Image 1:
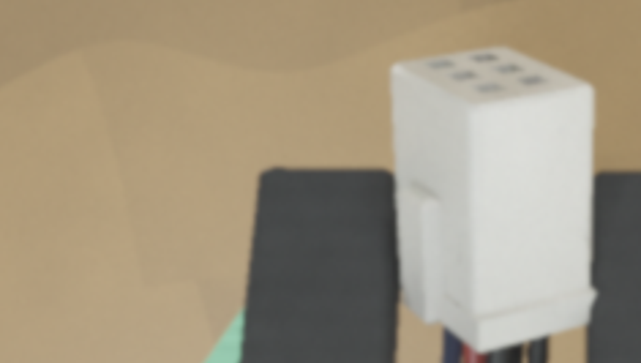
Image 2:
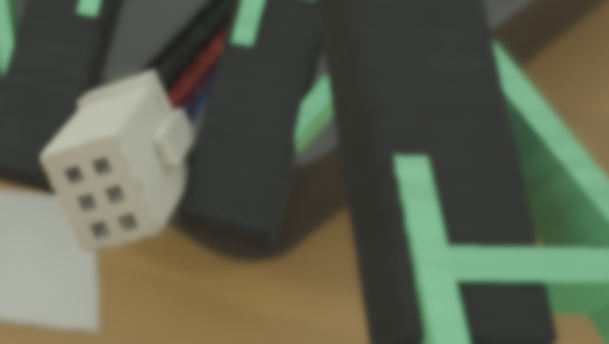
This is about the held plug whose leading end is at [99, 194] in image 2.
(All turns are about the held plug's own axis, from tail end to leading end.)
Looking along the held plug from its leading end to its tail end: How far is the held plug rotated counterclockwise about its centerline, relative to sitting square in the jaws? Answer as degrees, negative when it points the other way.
31

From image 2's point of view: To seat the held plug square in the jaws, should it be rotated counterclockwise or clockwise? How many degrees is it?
31° clockwise
